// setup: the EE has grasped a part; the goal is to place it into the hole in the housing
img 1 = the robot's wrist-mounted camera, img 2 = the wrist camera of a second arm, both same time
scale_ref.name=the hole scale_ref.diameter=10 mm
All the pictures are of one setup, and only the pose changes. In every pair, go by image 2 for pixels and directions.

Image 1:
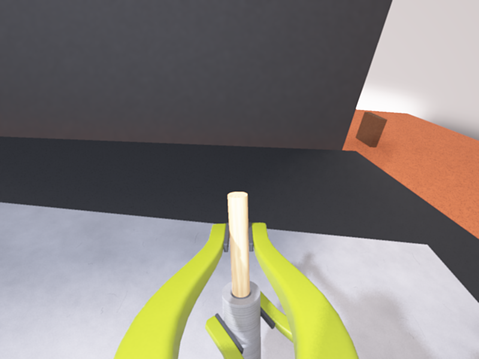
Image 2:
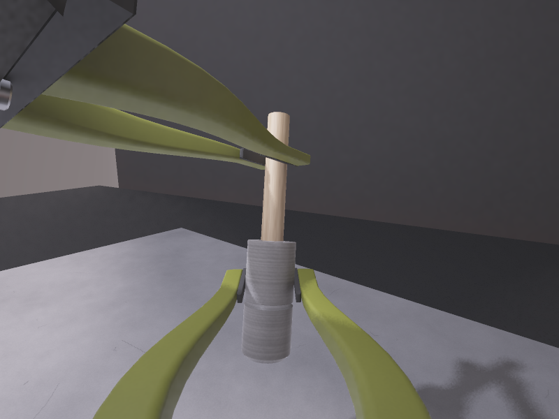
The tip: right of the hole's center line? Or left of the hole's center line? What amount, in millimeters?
0 mm

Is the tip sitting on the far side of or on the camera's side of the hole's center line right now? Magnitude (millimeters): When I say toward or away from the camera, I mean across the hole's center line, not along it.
0 mm

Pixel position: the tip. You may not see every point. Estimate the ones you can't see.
(272, 240)

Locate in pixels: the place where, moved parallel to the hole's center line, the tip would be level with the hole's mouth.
(272, 241)

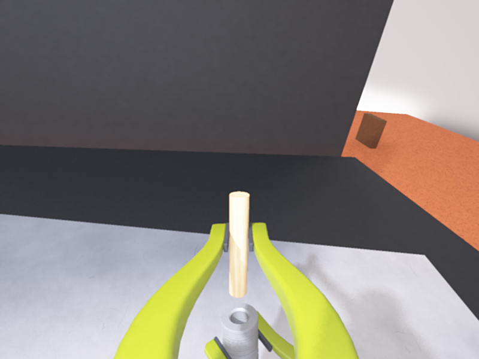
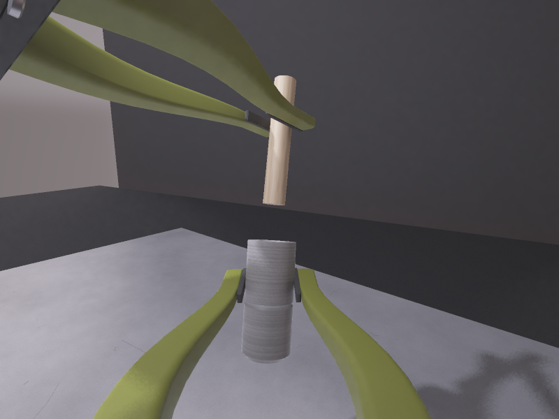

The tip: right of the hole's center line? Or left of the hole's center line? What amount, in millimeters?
0 mm

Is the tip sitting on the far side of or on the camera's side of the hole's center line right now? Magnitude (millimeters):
0 mm

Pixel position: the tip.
(273, 204)

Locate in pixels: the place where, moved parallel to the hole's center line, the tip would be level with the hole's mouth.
(271, 241)

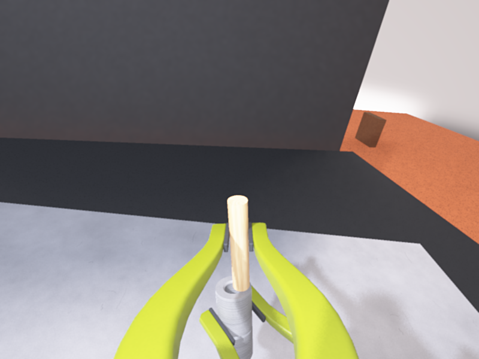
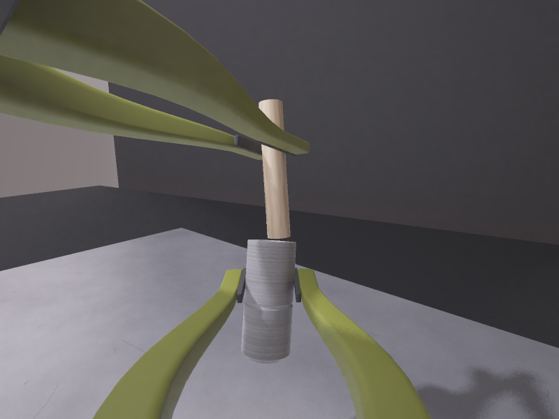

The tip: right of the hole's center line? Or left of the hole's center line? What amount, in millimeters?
3 mm right

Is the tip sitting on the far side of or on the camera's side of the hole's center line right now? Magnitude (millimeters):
4 mm to the camera's side

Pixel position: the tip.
(279, 236)

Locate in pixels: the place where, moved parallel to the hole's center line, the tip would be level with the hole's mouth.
(278, 241)

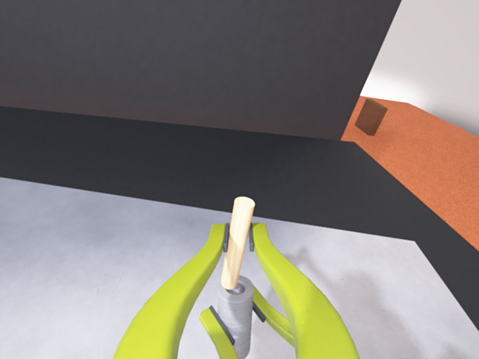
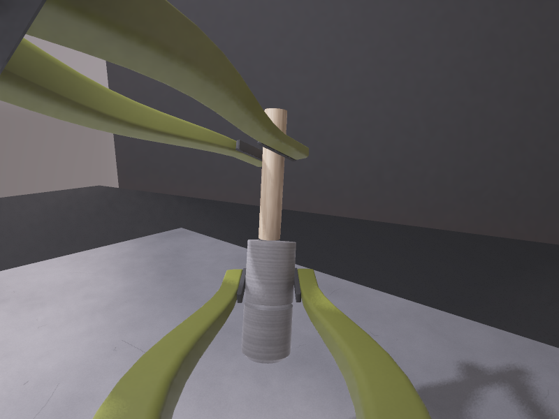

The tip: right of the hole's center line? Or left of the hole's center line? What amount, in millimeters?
1 mm left

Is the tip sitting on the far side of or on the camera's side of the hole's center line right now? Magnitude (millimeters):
4 mm to the far side

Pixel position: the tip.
(269, 238)

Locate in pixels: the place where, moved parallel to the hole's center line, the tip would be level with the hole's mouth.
(269, 240)

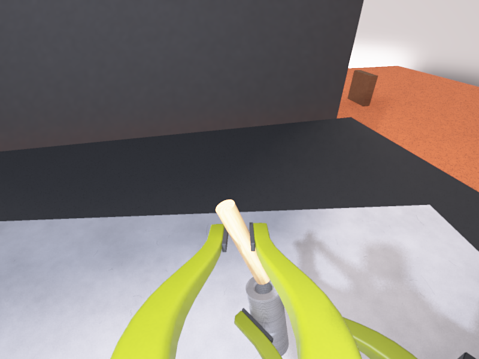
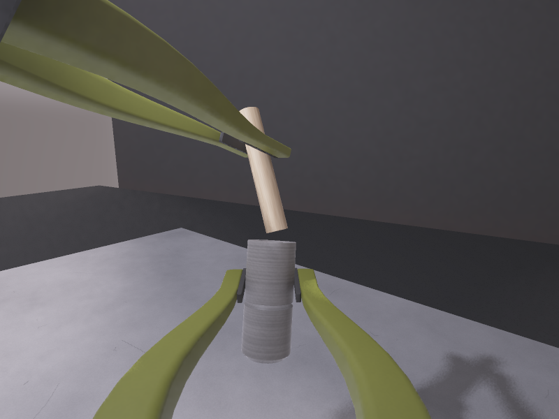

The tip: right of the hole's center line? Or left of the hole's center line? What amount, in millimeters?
2 mm right

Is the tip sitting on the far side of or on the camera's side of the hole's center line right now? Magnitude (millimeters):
1 mm to the far side

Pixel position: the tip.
(277, 230)

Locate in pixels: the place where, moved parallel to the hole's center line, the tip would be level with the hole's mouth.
(276, 241)
